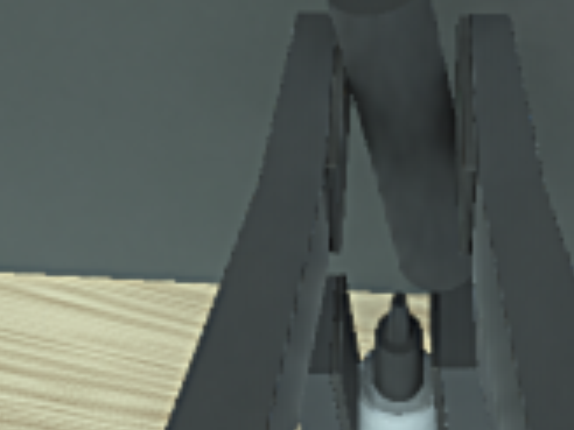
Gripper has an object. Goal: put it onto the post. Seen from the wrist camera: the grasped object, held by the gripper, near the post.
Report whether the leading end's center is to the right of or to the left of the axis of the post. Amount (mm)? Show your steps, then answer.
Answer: Leading end at [440, 253], post at [399, 299]
Gap along the axis ≈ 10.6 mm
Pushed straight on, it lands at [438, 297]
Its miss has a component of 38.9 px right
Scale that way ≈ 6.73 px/mm
Offset = 38.9 / 6.73 = 5.8 mm
So: Right, 5.8 mm
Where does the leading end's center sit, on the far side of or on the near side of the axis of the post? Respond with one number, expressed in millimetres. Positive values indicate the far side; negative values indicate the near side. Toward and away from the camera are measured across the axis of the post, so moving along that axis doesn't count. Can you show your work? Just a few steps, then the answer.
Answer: Leading end at [440, 253], post at [399, 299]
Gap along the axis ≈ 10.6 mm
Pushed straight on, it lands at [438, 297]
Its miss has a component of 3.3 px to the far side
Scale that way ≈ 6.2 px/mm
Offset = 3.3 / 6.2 = 0.5 mm
So: 0.5
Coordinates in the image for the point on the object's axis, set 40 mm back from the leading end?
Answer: [393, 56]
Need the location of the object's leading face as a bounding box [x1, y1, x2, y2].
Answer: [398, 215, 482, 292]
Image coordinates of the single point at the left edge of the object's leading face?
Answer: [397, 256]
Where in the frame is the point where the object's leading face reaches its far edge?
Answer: [440, 216]
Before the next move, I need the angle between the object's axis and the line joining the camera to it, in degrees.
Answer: 36°
